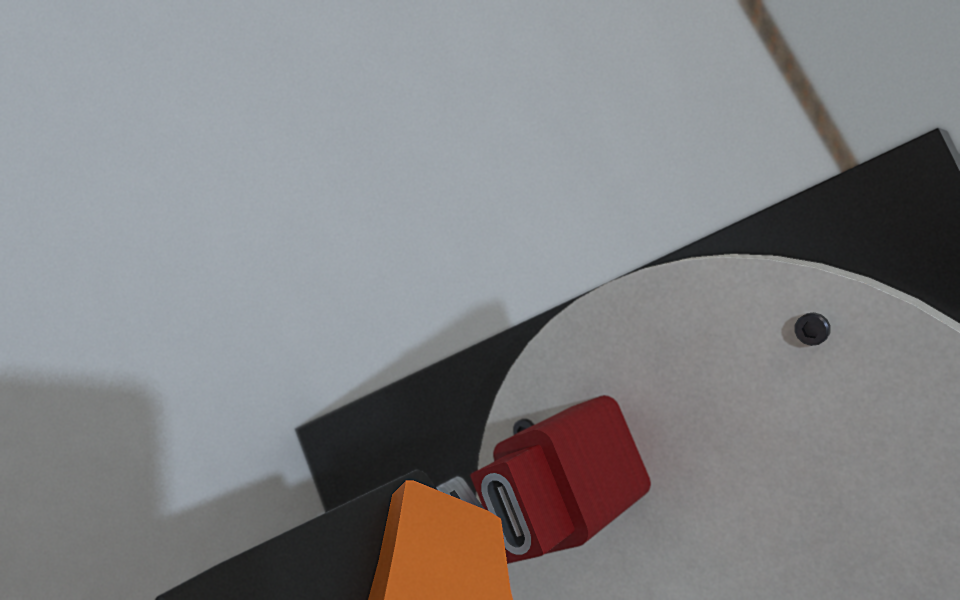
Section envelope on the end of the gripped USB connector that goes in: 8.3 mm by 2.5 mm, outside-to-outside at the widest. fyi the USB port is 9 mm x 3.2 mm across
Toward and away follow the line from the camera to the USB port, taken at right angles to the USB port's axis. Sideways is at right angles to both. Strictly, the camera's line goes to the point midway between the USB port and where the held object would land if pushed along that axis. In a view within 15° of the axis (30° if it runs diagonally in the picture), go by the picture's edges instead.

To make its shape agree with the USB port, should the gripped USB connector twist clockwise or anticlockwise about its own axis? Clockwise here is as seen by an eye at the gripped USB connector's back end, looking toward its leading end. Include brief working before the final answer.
Across its leading end, its midline runs from [455, 477] to [492, 530]
Matched to the USB port, that would run from [461, 473] to [485, 534]
So it's rolled about 19° anticlockwise
Answer: clockwise
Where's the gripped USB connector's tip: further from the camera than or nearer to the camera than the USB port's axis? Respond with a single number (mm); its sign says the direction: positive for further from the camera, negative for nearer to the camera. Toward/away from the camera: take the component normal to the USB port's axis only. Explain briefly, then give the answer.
Leading end at [473, 503], USB port at [505, 513]
Gap along the axis ≈ 2.2 mm
Pushed straight in, it lands at [483, 498]
Its miss has a component of 11.4 px further from the camera
Scale that way ≈ 5.78 px/mm
Offset = 11.4 / 5.78 = 2.0 mm
Answer: 2.0
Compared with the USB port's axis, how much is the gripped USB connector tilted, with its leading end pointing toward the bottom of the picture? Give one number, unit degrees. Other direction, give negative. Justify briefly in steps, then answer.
Leading end at [473, 503]
20 mm back along its center line: [363, 568]
If it were straight, that would be at [363, 568]
The difference has a component of 0.0 px toward the top of the picture
At about 9.49 px/mm, that's 0.0 / 9.49 = 0.0 mm
Its back end leans asin(0.0 / 20) = 0° that way
Answer: 0
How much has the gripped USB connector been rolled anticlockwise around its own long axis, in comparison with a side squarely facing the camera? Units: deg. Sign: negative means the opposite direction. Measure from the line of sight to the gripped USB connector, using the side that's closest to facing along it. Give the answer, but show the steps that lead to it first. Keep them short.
Across its leading end, its midline runs from [455, 477] to [492, 530]
Square to the camera, that would run from [458, 475] to [489, 532]
So it's rolled about 9° anticlockwise
Answer: 9
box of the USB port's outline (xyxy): [487, 480, 524, 547]
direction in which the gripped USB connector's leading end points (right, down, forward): [0.59, -0.14, 0.80]
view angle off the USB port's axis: 41°
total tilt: 0°
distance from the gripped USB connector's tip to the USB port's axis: 3.7 mm
